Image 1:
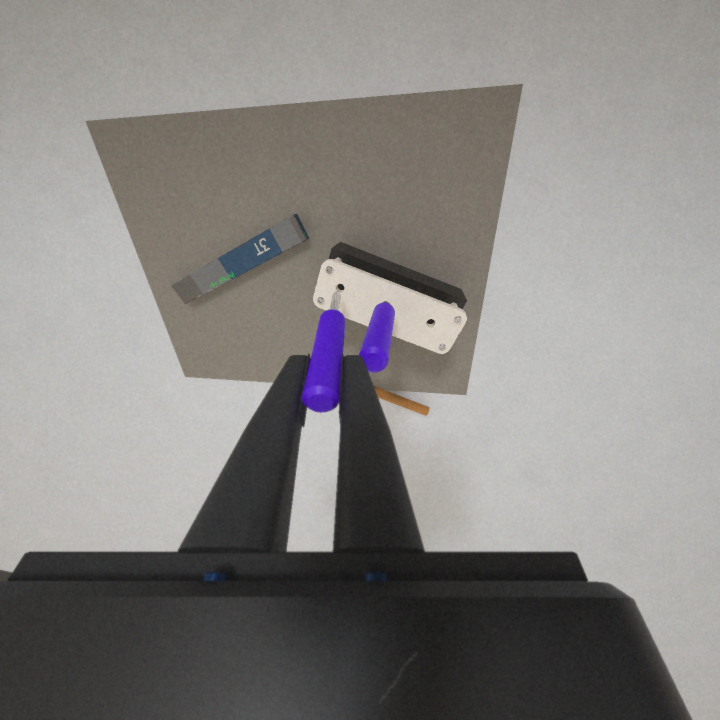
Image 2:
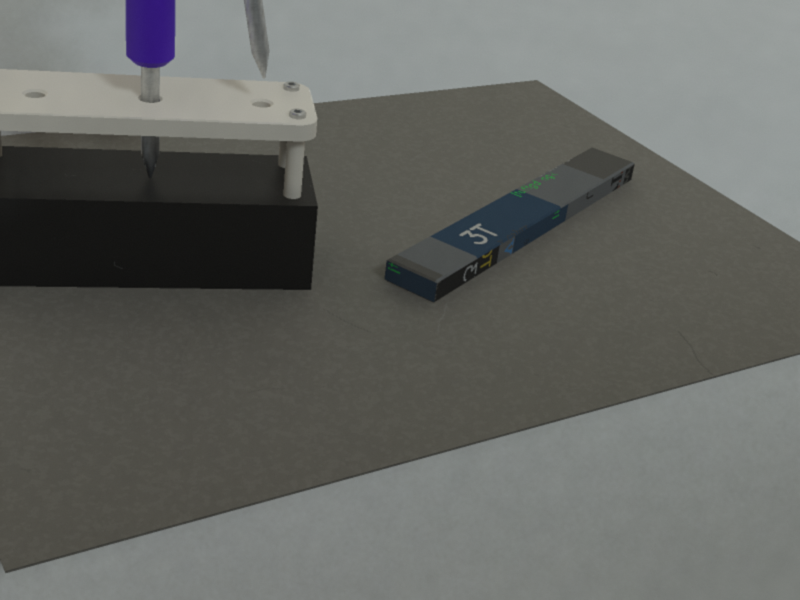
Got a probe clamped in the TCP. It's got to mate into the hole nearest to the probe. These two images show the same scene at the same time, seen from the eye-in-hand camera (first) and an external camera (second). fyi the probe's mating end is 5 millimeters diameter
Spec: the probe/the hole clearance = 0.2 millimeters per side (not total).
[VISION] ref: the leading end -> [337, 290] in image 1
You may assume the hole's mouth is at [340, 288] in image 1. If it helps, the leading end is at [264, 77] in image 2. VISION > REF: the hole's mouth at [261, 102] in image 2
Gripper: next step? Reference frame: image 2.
Tilt the probe's tail end 11 deg right and 3 deg to the near side, pivoting on its leading end. Shift the probe 1 mm to the far side. Then slide it straight in.
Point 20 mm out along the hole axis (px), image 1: [332, 298]
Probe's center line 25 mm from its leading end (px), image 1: [334, 310]
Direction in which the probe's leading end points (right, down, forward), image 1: [0.00, -0.60, 0.80]
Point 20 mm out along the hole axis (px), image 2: [265, 33]
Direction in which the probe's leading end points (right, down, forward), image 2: [0.08, 0.87, 0.48]
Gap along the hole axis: 8 mm
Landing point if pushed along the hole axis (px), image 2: [262, 103]
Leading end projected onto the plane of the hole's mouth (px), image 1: [339, 287]
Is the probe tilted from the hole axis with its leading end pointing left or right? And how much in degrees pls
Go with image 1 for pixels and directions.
9 deg left
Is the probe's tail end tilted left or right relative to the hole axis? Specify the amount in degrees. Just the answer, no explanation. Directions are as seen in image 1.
9 deg right
